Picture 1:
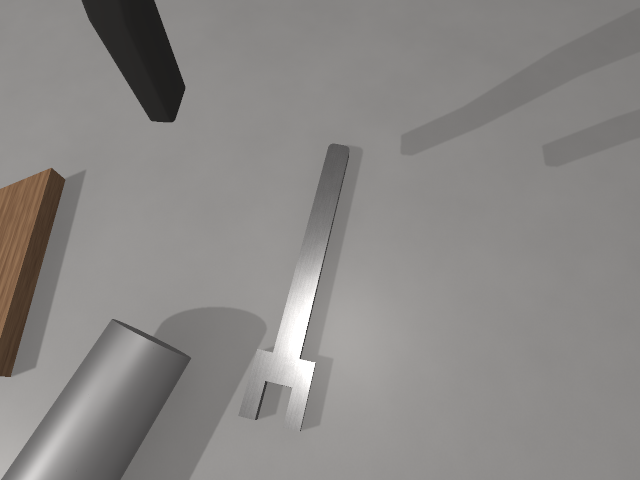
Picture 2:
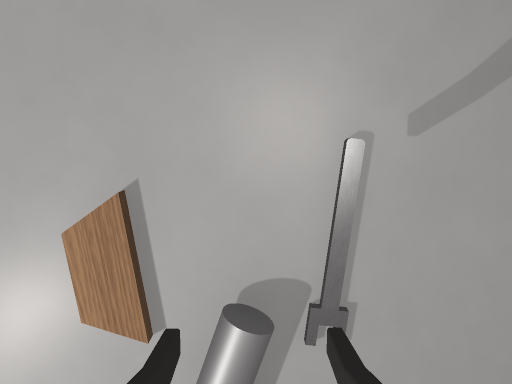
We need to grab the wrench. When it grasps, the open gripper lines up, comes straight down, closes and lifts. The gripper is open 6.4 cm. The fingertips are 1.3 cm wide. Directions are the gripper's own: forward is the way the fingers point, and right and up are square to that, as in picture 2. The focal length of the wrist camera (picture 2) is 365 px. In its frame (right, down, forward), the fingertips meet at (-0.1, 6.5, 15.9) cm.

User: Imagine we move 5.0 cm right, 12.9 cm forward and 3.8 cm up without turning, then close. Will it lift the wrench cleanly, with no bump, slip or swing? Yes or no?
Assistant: Yes

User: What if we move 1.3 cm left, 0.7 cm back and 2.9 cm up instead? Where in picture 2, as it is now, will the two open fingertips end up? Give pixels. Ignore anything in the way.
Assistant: (141, 285) and (299, 284)

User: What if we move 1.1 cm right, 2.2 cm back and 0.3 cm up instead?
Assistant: (198, 366) and (368, 365)

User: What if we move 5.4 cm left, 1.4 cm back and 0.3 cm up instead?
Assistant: (36, 355) and (197, 354)

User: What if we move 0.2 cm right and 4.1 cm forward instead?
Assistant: (199, 300) and (315, 299)

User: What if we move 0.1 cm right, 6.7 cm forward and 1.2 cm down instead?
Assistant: (204, 300) and (307, 299)

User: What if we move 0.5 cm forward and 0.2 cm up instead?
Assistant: (182, 331) and (324, 330)

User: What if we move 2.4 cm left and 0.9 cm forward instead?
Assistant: (132, 330) and (270, 329)
